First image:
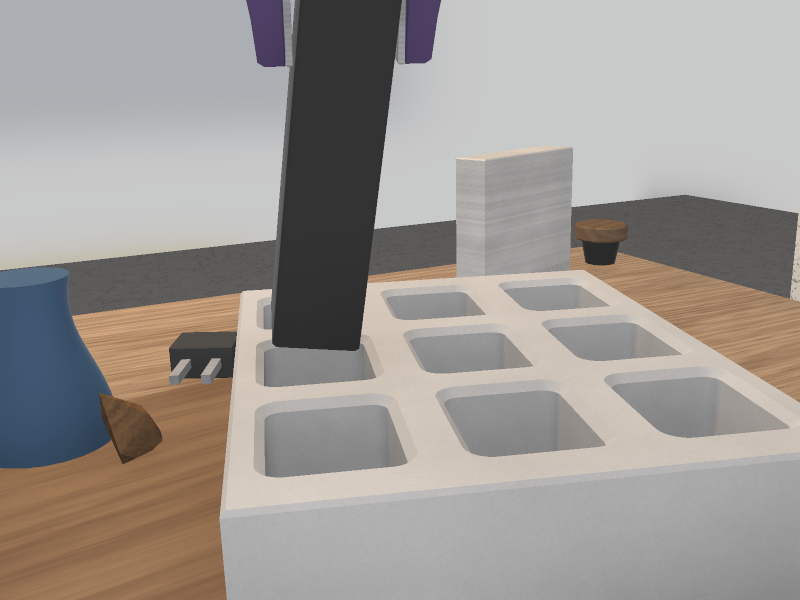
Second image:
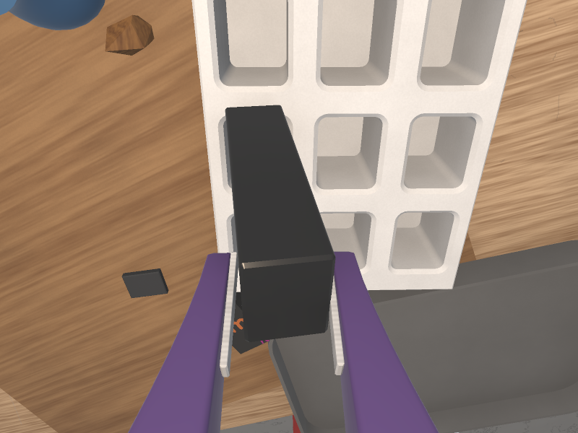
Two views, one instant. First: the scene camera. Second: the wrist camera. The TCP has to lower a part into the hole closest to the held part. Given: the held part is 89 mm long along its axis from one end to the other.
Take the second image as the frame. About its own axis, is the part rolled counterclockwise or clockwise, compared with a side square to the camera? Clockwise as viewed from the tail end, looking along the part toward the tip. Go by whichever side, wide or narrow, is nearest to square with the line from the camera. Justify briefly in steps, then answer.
Across its tip, its midline runs from (229, 139) to (279, 136)
Square to the camera, that would run from (230, 143) to (279, 133)
So it's rolled about 8° clockwise
Answer: clockwise
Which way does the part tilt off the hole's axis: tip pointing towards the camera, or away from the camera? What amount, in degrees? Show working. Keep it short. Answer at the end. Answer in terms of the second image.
If it were straight, the part would be seen about 20° from end-on
It's seen about 27° from end-on
Its tail end leans 27 - 20 = 7° away from the camera, so its tip points towards the camera
Answer: 7° towards
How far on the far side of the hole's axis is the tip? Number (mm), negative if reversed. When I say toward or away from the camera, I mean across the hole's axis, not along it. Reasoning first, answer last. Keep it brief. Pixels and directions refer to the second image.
The second image: tip at (254, 138), hole at (256, 157)
The first image: tip at (313, 327), hole at (317, 357)
Let g be the gap along the axis, d the offset away from the second image's camera, and s the offset to the right in the second image
s ≈ -1.9 mm
In the second image it looks -7.5 mm out along the axis: 0.37 g + 0.93 d + 0.01 s = -7.5
In the first image it looks 8.3 mm out along the axis: 0.95 g - 0.32 d - 0.04 s = 8.3
Solving: g = 5.2 mm, d = -10.1 mm
Answer: -10.1
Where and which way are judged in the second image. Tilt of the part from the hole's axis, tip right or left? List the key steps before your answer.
Tip at (254, 138)
50 mm back along its center line: (268, 209)
If it were straight, that would be at (246, 192)
The difference has a component of 24.5 px right
At about 3.18 px/mm, that's 24.5 / 3.18 = 7.7 mm
Its tail end leans asin(7.7 / 50) = 9° that way, so its tip points left
Answer: left
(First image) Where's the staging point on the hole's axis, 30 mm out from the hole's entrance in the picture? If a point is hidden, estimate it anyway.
(311, 244)
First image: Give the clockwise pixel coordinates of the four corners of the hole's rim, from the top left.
(263, 341), (362, 334), (378, 376), (263, 385)
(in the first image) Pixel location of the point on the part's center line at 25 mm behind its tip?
(321, 239)
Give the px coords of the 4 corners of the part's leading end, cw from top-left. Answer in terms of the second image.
(227, 108), (279, 106), (279, 165), (232, 168)
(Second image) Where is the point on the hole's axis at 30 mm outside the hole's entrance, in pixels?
(253, 187)
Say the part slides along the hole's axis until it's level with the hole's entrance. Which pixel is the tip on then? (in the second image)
(255, 134)
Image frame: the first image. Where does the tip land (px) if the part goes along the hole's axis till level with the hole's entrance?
(314, 345)
